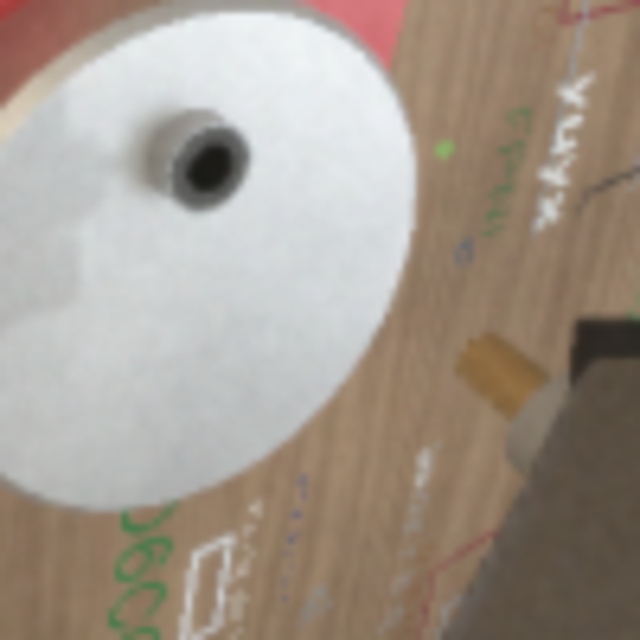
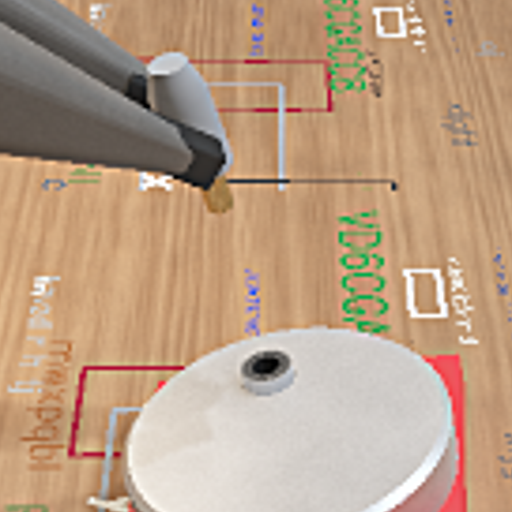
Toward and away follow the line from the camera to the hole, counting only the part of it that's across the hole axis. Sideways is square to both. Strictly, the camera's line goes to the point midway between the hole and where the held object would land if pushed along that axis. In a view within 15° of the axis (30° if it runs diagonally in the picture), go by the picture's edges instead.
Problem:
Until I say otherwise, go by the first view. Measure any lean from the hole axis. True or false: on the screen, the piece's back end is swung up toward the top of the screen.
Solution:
False
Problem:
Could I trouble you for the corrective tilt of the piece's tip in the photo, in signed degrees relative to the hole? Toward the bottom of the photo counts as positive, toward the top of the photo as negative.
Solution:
+7°
